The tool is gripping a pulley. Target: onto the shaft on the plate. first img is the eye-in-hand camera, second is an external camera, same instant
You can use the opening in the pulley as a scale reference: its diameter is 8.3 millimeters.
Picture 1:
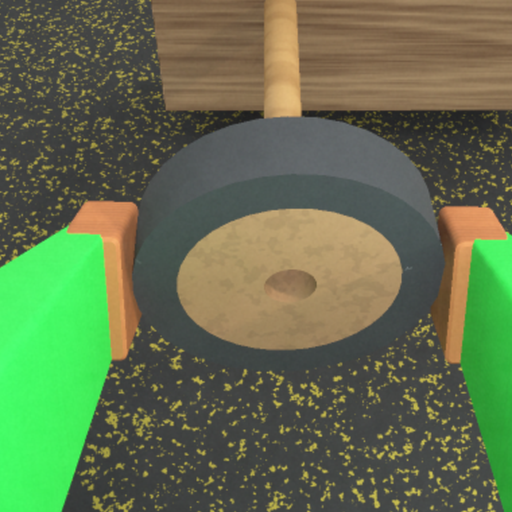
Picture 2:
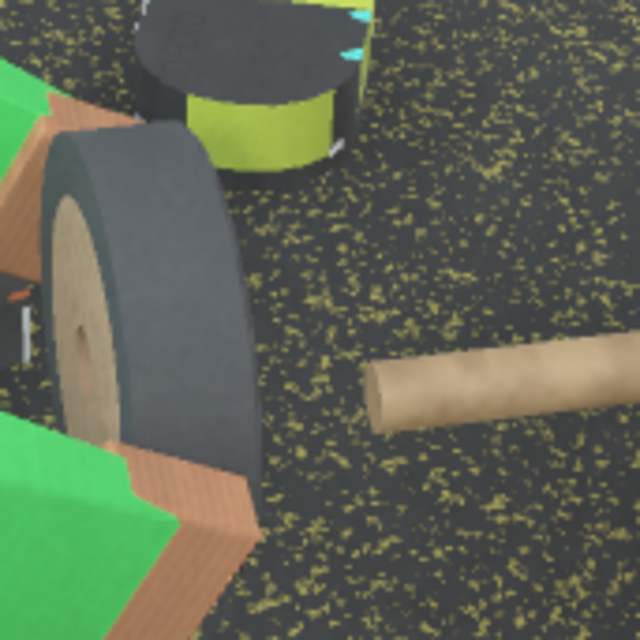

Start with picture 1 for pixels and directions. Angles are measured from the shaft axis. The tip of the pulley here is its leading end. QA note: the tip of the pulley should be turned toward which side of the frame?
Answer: Right

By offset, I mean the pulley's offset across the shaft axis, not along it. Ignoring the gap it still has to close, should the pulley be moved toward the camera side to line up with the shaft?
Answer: No
